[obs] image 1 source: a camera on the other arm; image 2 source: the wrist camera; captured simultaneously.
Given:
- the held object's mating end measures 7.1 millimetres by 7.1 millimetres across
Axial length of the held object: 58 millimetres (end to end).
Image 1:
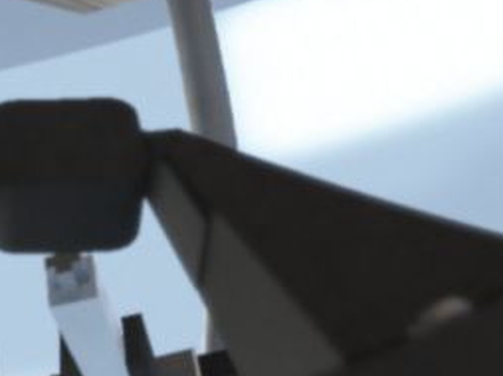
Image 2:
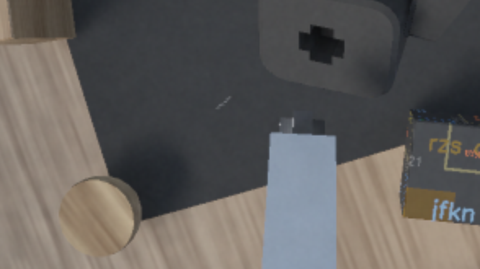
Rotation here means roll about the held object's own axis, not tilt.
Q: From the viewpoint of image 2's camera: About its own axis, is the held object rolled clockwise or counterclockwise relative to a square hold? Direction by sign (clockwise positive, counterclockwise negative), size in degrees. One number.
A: 3
